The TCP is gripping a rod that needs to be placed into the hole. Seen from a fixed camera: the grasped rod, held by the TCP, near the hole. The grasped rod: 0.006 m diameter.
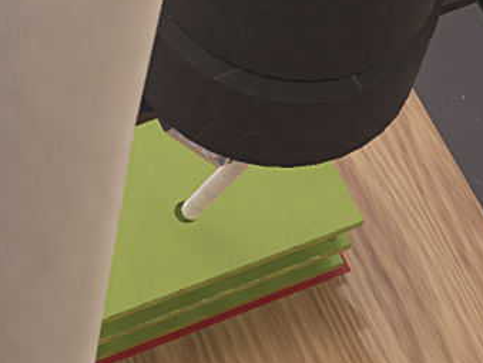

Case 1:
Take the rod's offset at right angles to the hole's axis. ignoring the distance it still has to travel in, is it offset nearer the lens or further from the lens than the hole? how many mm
nearer the lens, 3 mm
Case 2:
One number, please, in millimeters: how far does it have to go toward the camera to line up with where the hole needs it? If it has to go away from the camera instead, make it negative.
-3 mm
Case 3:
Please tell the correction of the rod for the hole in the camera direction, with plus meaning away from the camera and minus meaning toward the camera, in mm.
+3 mm
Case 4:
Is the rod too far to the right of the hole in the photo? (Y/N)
Y
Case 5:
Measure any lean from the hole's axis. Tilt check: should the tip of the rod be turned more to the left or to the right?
right
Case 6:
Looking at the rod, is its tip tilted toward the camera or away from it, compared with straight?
away
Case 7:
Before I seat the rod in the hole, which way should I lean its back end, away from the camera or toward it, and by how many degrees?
Away from the camera, by 9 degrees.
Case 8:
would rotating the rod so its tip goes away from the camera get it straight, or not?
no
